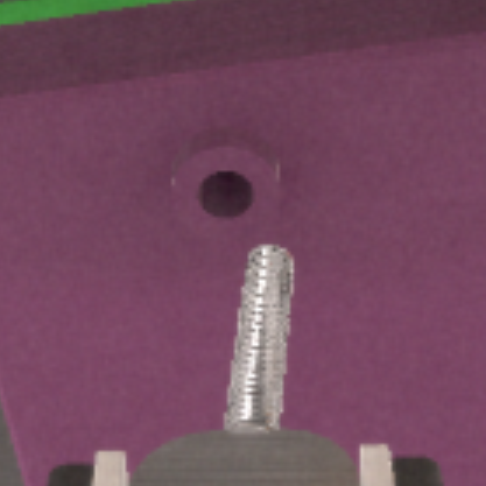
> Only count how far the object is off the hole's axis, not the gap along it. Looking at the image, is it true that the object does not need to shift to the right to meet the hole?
Yes
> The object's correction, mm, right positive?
-4.5 mm
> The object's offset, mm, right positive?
4.5 mm
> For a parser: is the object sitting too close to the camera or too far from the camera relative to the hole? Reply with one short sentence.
It is too far from the camera.
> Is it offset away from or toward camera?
Away
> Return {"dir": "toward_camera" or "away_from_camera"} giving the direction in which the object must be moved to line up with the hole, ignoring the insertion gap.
{"dir": "toward_camera"}
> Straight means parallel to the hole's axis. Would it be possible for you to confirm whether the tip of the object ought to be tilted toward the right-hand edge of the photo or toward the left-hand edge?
It ought to be tilted toward the left-hand edge.
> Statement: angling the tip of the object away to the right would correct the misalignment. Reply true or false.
false
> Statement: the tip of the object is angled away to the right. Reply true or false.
true
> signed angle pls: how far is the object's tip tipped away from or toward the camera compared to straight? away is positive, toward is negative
-4°
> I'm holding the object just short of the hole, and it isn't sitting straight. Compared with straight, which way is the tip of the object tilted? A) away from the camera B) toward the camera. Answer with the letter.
B
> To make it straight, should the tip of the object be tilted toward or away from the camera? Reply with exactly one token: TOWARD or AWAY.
AWAY
